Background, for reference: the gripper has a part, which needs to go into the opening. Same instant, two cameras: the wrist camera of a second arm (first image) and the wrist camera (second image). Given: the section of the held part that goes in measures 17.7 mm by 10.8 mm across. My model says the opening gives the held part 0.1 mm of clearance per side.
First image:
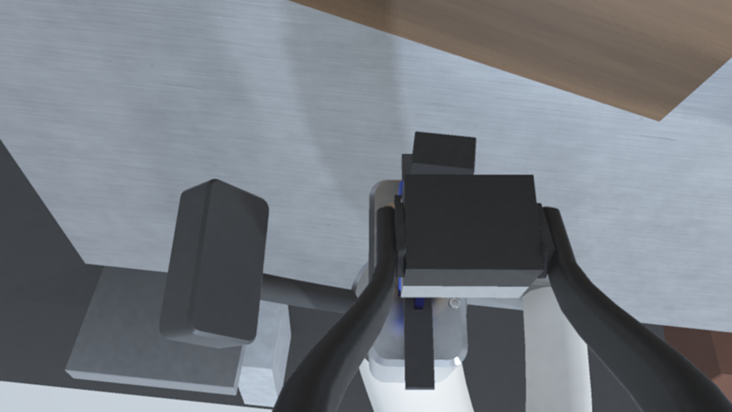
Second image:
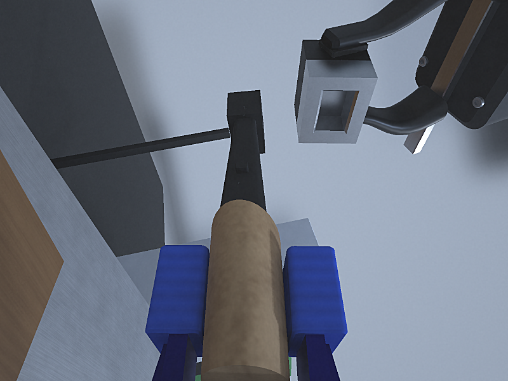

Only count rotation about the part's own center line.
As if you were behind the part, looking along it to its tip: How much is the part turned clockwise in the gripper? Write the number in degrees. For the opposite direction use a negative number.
-7

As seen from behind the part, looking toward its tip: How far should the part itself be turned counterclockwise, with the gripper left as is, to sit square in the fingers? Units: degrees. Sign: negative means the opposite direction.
-7

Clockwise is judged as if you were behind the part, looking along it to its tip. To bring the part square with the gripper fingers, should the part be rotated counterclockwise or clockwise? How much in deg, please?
clockwise, 7°
